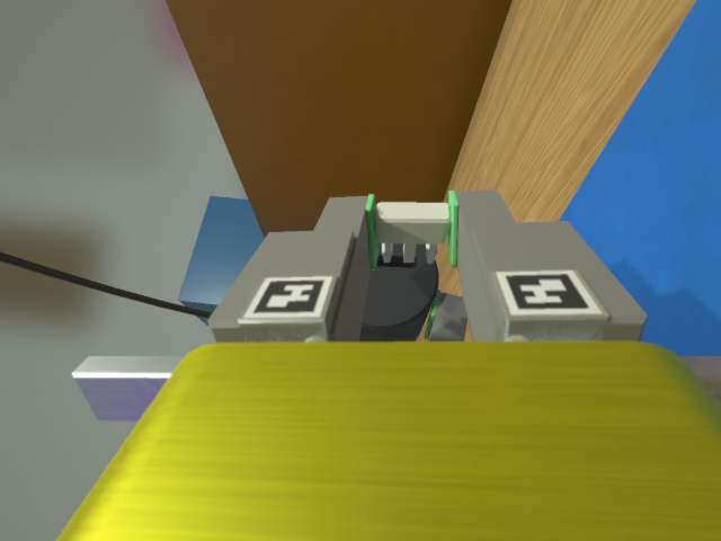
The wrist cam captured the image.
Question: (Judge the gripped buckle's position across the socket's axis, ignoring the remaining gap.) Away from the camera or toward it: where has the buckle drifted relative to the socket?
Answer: Toward it

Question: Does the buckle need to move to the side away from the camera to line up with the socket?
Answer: Yes

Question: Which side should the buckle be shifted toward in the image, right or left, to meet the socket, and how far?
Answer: Left, 6.1 mm

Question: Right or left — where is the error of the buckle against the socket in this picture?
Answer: Right

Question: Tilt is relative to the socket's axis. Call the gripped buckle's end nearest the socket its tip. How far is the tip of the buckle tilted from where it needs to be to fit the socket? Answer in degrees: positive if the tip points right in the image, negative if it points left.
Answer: +3.4°

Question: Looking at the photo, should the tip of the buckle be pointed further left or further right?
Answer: It should be pointed further left.

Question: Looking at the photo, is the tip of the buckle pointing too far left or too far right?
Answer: It's pointing too far right.
